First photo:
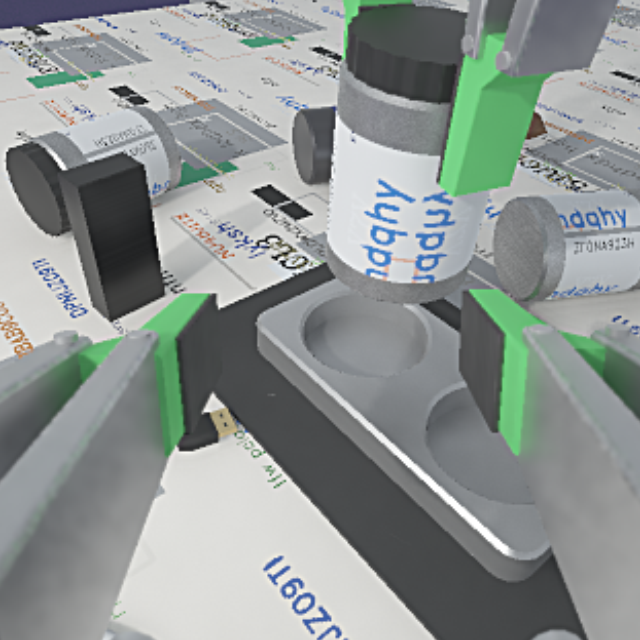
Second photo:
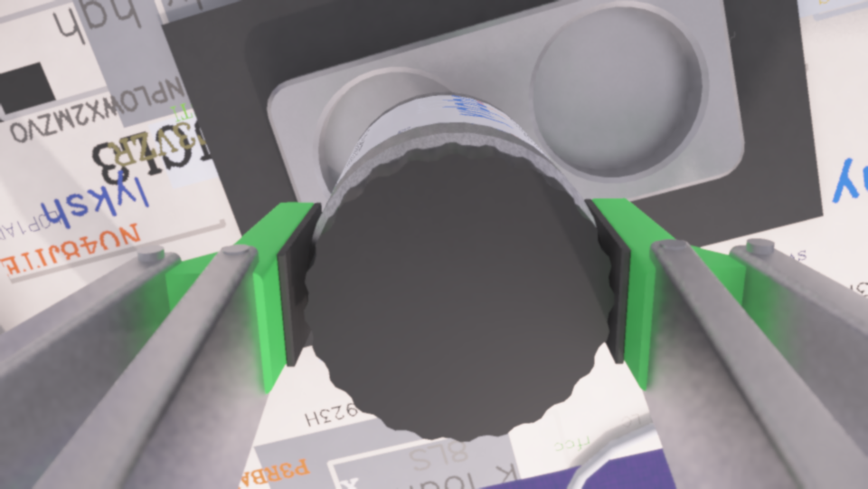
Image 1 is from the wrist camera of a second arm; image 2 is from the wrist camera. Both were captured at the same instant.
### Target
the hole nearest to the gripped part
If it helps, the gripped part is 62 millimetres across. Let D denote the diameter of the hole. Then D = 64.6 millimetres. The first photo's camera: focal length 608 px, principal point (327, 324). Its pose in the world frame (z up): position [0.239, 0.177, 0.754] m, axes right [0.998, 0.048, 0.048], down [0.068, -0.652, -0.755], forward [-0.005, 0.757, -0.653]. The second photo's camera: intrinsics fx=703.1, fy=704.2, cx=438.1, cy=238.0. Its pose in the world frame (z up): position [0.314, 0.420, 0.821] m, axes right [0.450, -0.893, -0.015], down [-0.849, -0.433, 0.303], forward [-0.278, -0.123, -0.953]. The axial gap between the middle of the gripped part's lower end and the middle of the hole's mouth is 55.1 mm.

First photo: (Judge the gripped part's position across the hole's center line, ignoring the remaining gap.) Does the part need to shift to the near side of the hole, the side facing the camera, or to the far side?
far

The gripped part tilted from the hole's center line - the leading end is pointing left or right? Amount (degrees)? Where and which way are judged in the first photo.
Left, 1.5°

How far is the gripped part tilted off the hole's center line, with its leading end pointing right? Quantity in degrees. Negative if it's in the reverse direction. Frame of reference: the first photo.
-1.5

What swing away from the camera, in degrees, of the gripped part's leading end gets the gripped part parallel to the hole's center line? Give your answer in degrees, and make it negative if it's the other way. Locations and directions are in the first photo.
-1.9

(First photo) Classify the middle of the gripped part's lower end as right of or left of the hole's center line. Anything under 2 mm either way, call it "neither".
Right

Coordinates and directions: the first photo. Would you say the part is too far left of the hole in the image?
No
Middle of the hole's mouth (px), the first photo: (366, 329)
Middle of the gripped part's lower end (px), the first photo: (395, 260)
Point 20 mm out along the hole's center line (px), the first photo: (369, 299)
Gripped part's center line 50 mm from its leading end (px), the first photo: (414, 155)
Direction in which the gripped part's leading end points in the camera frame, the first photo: [-0.07, 0.73, 0.68]
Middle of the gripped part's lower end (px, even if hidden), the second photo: (443, 190)
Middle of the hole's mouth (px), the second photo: (399, 156)
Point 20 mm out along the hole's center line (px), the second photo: (395, 167)
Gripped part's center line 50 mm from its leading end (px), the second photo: (449, 237)
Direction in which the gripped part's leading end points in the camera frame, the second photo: [-0.03, -0.30, 0.95]
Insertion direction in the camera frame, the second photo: [0.02, -0.30, 0.95]
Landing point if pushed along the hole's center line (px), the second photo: (444, 156)
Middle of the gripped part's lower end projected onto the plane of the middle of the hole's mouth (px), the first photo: (382, 351)

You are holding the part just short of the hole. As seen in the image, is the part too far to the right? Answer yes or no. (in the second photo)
Yes

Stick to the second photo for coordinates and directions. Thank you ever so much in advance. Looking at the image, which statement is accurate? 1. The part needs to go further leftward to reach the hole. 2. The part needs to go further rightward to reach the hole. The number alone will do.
1
